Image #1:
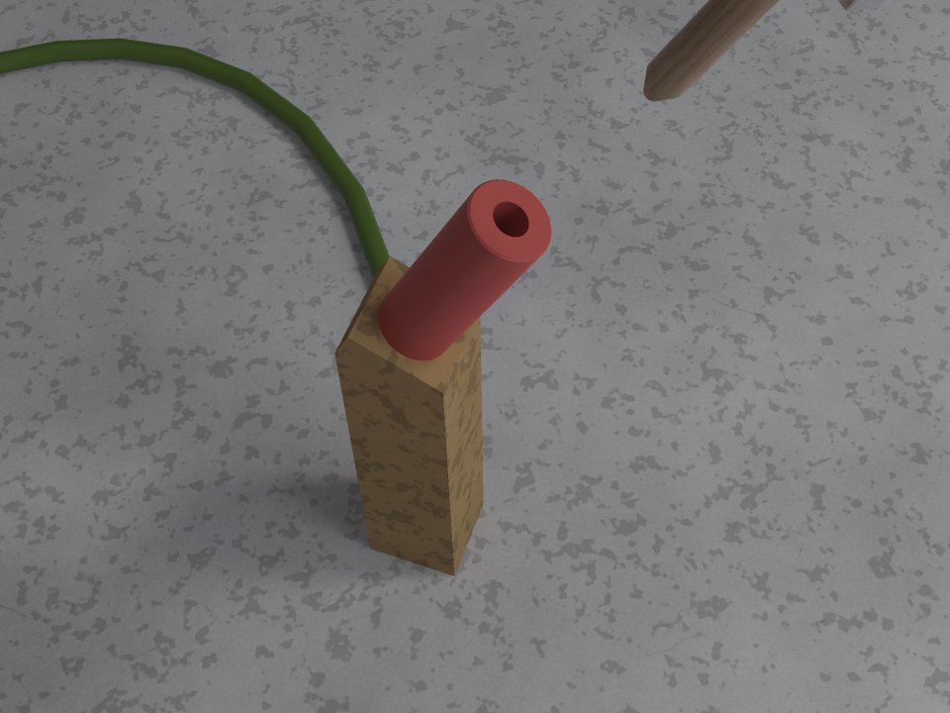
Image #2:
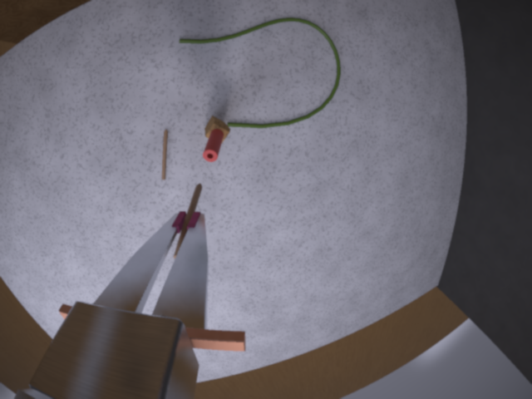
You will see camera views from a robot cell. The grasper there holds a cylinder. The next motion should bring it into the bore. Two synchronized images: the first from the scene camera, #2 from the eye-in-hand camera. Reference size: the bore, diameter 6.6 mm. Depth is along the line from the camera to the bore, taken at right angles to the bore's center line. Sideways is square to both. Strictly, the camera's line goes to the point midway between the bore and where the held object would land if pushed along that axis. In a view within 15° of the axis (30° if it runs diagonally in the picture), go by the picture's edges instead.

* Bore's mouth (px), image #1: (511, 219)
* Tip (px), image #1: (651, 93)
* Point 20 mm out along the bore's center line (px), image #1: (569, 155)
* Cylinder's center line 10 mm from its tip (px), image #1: (692, 51)
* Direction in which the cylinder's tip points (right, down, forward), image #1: [-0.43, 0.37, 0.83]
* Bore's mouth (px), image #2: (210, 156)
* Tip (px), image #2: (200, 184)
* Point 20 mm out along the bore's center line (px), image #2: (206, 168)
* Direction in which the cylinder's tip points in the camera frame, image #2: [0.05, -0.72, 0.69]
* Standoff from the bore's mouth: 3.96 cm
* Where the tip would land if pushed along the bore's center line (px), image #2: (208, 157)
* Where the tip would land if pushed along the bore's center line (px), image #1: (522, 230)

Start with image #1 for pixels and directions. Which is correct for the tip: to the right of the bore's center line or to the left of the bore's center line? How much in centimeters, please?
0.26 cm right

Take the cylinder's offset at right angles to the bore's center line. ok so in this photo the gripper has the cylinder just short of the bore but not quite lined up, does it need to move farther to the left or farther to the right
farther to the left

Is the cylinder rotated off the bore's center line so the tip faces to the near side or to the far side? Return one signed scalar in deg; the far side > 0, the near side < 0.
1

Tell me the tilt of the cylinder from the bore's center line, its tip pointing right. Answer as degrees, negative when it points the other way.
-1

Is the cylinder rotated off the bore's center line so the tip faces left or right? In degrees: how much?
1 degree left

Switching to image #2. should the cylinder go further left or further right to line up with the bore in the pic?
further right

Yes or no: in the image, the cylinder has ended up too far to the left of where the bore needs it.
Yes
